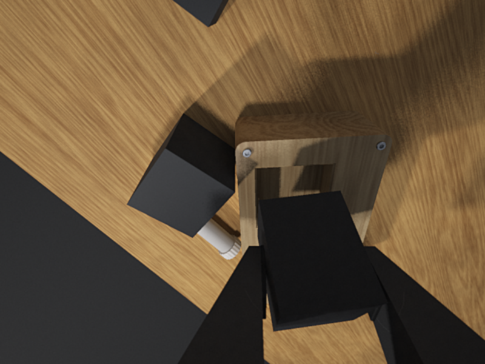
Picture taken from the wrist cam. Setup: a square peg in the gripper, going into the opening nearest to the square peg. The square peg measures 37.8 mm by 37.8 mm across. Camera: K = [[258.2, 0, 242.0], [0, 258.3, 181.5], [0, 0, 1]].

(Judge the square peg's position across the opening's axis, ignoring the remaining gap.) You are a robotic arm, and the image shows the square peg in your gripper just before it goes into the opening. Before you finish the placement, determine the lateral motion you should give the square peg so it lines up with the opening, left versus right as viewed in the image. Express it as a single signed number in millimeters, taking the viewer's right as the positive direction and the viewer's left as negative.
+2 mm

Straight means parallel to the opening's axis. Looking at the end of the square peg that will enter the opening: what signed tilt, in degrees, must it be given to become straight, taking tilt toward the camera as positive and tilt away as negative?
-21°

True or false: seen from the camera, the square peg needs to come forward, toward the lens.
True

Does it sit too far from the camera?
Yes.
